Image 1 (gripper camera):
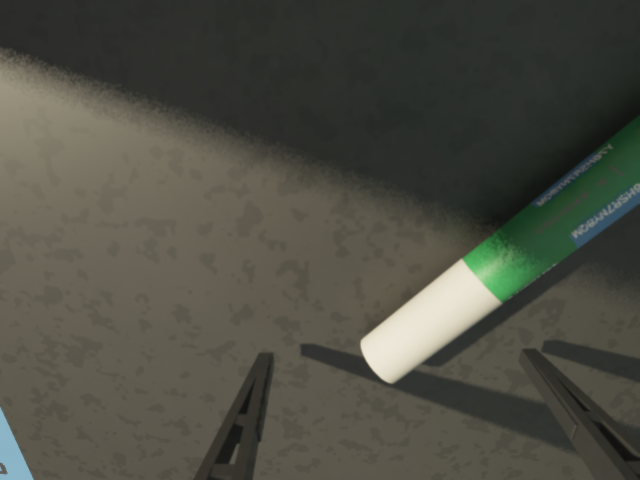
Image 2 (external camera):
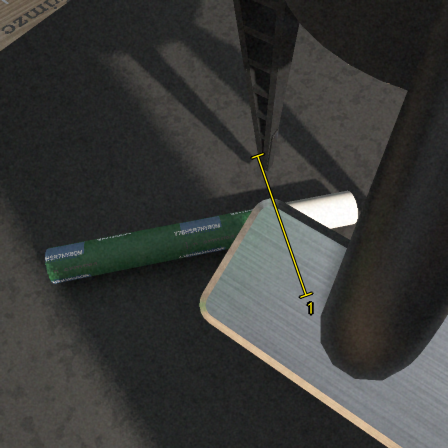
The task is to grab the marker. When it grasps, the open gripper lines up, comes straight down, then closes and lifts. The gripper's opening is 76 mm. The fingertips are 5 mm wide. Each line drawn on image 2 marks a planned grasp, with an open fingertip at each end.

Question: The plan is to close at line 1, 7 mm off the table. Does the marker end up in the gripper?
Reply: Yes.
